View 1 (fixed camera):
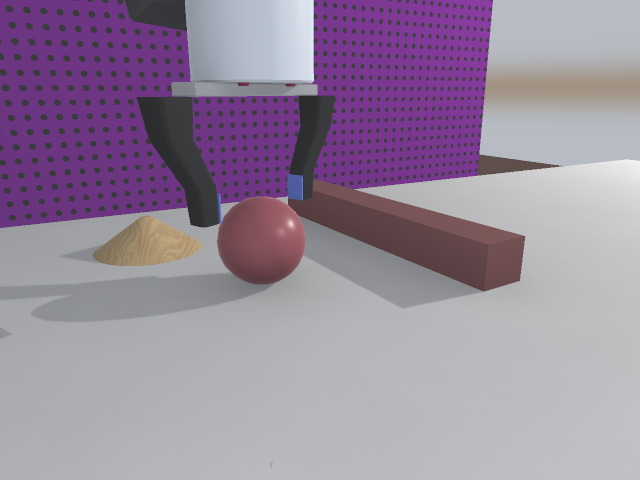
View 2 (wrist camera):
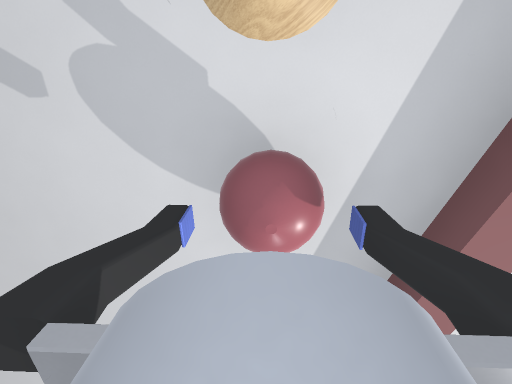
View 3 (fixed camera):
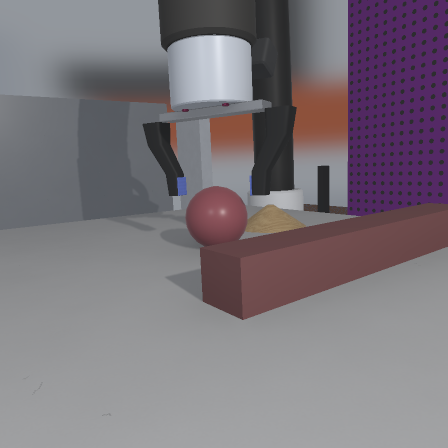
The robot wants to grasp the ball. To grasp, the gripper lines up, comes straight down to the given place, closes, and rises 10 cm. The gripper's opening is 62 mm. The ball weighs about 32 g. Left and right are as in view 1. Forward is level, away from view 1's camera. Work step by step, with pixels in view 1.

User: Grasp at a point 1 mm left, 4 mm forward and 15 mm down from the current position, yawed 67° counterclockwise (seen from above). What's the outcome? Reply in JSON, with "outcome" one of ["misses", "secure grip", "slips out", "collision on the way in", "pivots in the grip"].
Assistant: Open fingertips: (237, 222) and (284, 249)
Their height above the table: 25 mm
Way in: clear.
The fingers overlap it by 22 mm from their tips.
Width at the pads: 46 mm
Once gripped, the pads press on it about 10° from head-on.
Weight: about 32 g
Center of mass: (261, 240), 1 mm horizontally from the middle of where it's gripped
The pads can hold that.
Answer: {"outcome": "secure grip"}
